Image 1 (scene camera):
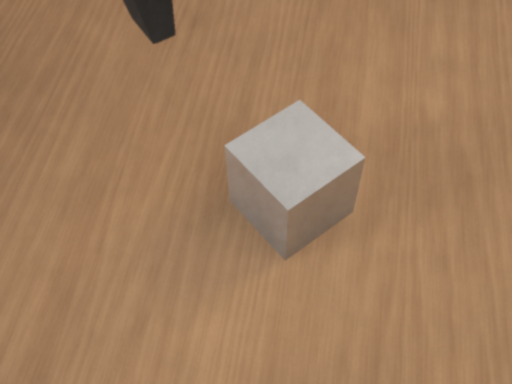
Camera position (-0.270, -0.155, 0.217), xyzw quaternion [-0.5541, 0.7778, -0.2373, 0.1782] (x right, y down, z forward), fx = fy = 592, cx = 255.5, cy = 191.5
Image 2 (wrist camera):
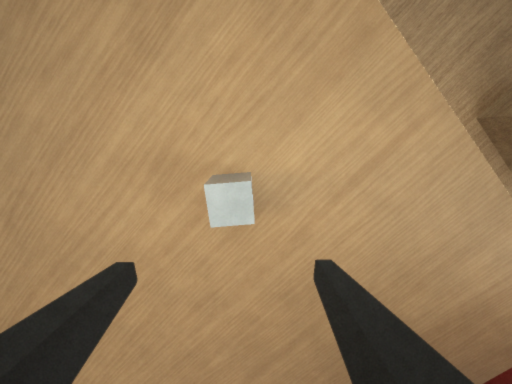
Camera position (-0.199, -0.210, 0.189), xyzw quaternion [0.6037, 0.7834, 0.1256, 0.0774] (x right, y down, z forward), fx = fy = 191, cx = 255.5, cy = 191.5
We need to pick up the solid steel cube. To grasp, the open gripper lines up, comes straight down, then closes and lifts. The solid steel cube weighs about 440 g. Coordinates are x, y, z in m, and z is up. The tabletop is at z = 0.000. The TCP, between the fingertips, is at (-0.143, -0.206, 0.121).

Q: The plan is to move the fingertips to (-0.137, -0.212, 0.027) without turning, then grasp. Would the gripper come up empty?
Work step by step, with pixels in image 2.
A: Open fingertips: (189, 203) and (272, 202)
Their height above the table: 0.027 m
Way in: clear.
The fingers overlap it by 0.012 m from their tips.
Width at the pads: 0.039 m
Once gripped, the pads press on it about 5° from head-on.
Weight: about 440 g
Center of mass: (232, 197), 0.002 m horizontally from the middle of where it's gripped
The pads can hold that.
Answer: No

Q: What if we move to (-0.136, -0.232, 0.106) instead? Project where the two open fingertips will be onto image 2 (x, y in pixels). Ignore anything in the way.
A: (97, 251) and (251, 249)

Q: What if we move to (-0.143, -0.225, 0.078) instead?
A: (144, 217) and (264, 216)

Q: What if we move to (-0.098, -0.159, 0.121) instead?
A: (223, 362) and (368, 357)

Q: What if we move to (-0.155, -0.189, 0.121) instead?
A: (180, 256) and (360, 254)

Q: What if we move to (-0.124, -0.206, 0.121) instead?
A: (132, 306) and (299, 303)

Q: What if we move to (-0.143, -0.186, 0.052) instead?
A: (213, 214) and (309, 214)
